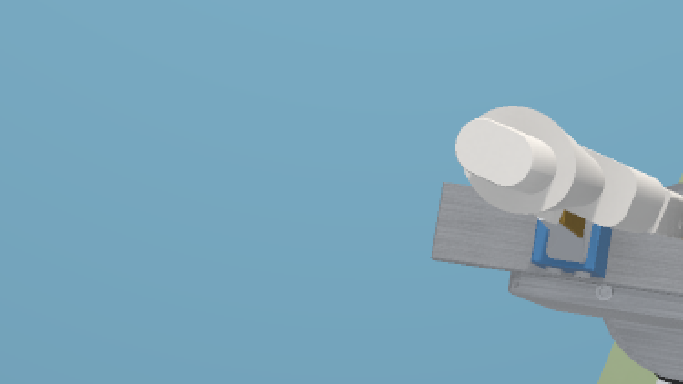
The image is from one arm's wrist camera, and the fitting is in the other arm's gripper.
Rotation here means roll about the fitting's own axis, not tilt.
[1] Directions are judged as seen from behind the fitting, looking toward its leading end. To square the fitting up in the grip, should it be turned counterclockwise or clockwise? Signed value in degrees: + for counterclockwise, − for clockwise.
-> -16
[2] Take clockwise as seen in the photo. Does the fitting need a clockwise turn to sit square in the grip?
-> no
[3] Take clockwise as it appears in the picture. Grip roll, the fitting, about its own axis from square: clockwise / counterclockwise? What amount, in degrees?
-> clockwise, 16 degrees
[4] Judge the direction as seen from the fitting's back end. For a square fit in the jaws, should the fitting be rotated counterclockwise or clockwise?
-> clockwise
